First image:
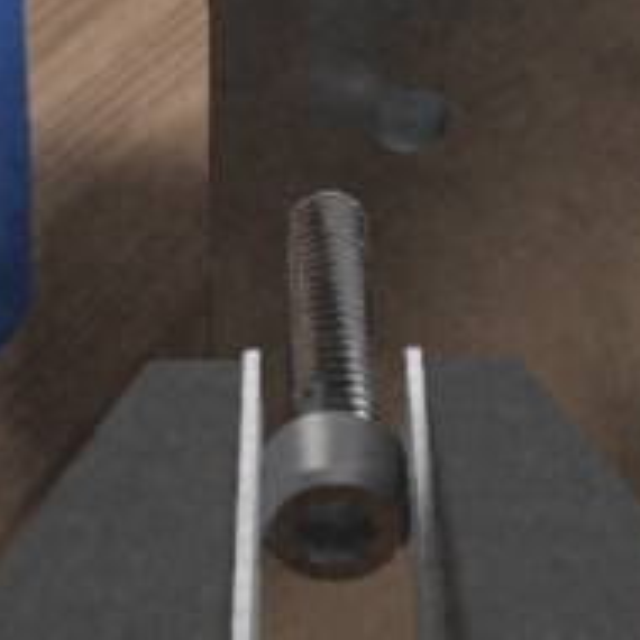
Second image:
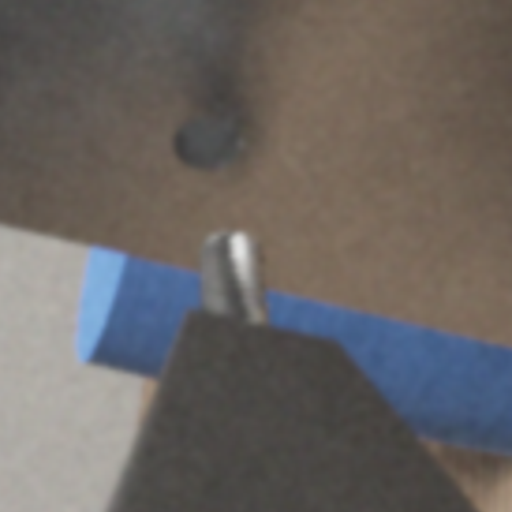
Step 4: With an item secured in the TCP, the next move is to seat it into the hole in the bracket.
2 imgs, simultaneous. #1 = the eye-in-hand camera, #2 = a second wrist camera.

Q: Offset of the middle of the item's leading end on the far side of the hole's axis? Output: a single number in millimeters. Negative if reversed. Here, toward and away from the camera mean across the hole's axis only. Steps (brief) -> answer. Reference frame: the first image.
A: The first image: tip at (327, 220), hole at (408, 118)
The second image: tip at (232, 254), hole at (206, 144)
Let g be the gap along the axis, d the offset away from the first image's camera, and s the offset to the right in the first image
s ≈ -4.9 mm
In the first image it looks 6.4 mm out along the axis: 0.61 g + 0.79 d + 0.03 s = 6.4
In the second image it looks 2.0 mm across the axis (right is positive): 0.95 d + 0.31 s = 2.0
Solving: g = 5.9 mm, d = 3.7 mm
Final answer: 3.7
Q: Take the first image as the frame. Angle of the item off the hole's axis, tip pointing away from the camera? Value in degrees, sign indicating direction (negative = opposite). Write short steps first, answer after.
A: If it were straight, the item would be seen about 41° from end-on
It's seen about 40° from end-on
Its back end leans 41 - 40 = 1° toward the camera, so its tip points away from the camera
Final answer: 1
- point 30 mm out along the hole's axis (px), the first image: (402, 512)
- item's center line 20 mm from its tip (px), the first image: (334, 486)
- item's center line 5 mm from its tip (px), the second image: (234, 301)
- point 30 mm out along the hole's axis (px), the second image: (205, 487)
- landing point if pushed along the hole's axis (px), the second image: (231, 201)
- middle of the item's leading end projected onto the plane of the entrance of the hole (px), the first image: (332, 159)
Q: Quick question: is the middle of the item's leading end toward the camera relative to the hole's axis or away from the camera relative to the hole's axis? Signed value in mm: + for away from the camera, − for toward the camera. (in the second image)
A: 5.8
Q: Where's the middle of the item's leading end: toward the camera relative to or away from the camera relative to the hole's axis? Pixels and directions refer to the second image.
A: away
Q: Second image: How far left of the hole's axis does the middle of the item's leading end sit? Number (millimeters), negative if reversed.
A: -1.9
